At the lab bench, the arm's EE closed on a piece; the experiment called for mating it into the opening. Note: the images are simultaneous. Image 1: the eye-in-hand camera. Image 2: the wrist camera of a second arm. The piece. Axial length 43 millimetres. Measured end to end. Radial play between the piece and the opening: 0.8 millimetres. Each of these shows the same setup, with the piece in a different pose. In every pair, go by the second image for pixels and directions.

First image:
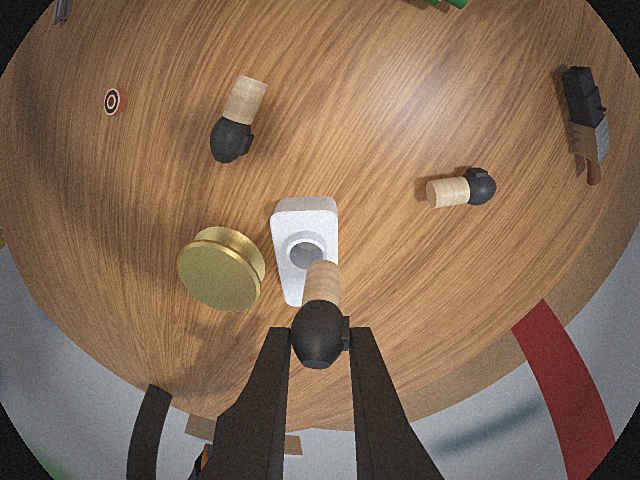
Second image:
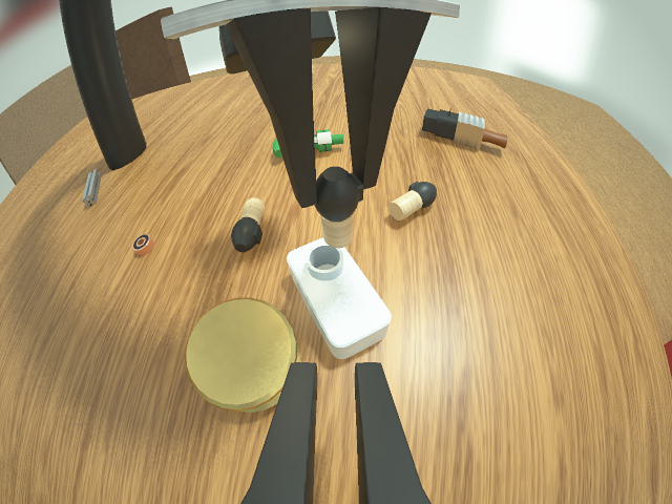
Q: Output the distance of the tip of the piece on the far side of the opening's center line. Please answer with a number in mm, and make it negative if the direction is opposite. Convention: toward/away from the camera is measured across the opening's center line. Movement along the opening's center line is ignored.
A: +3.4

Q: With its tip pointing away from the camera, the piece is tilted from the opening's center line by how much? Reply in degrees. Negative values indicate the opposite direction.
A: +6.6
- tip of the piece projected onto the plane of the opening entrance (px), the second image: (339, 251)
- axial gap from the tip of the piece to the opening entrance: 11.8 mm

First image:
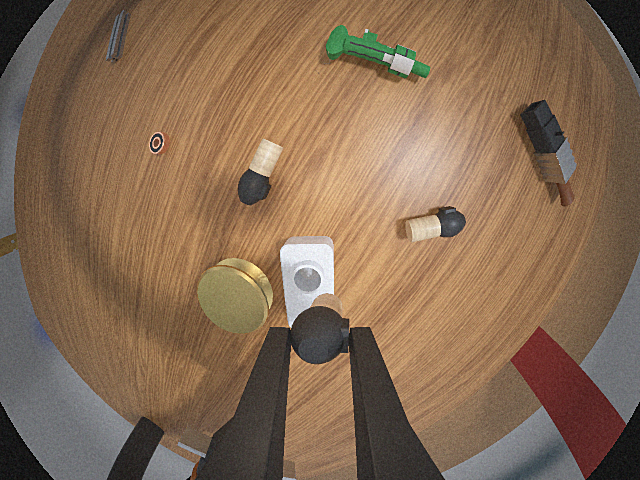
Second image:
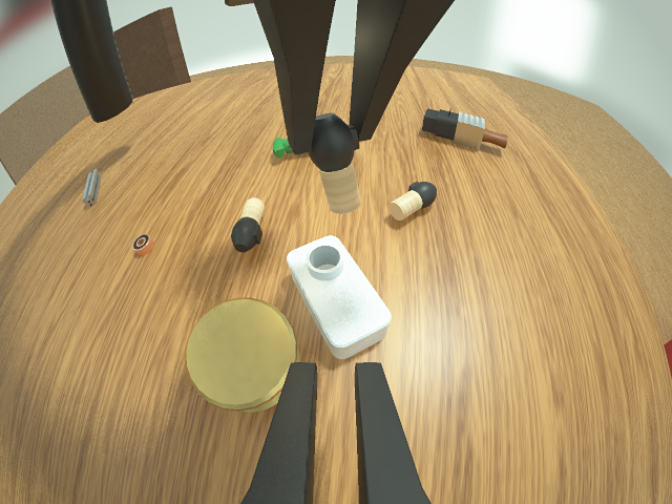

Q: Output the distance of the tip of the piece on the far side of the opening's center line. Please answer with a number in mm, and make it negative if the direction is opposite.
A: +5.5

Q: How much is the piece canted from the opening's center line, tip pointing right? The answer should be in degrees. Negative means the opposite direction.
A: +9.4

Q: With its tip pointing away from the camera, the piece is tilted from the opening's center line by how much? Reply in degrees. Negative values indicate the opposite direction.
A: -12.1
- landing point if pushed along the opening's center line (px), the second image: (346, 247)
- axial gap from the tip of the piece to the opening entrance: 31.2 mm

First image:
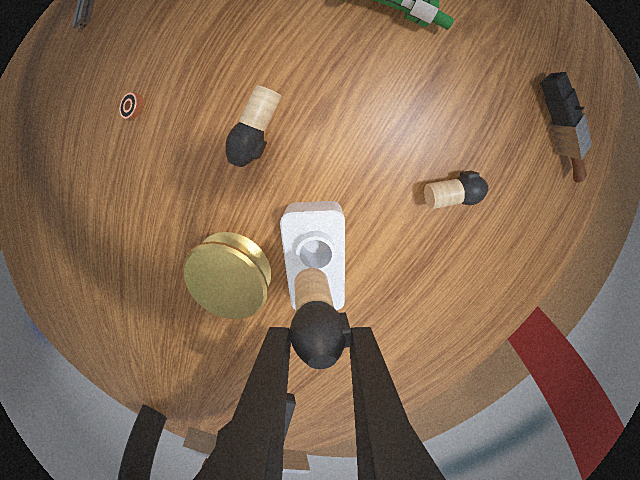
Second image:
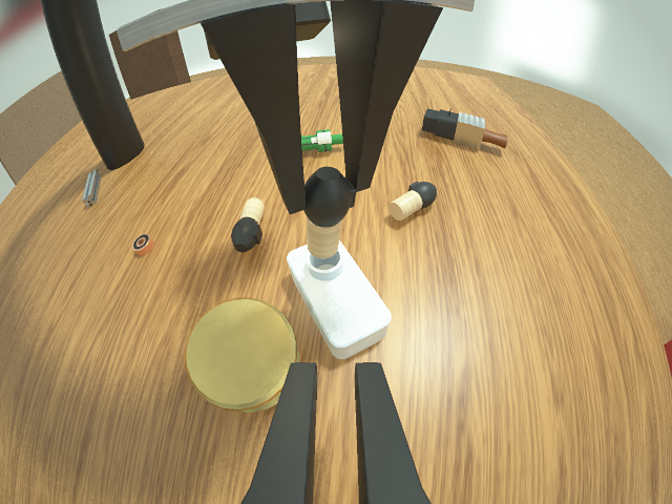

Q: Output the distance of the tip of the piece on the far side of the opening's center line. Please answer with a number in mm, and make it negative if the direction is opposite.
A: -5.4

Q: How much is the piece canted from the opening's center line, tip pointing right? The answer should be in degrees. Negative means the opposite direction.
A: -7.2

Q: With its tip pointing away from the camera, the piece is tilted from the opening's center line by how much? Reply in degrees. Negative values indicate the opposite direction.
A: +1.2
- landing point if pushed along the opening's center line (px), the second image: (325, 265)
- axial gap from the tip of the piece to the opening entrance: 15.5 mm
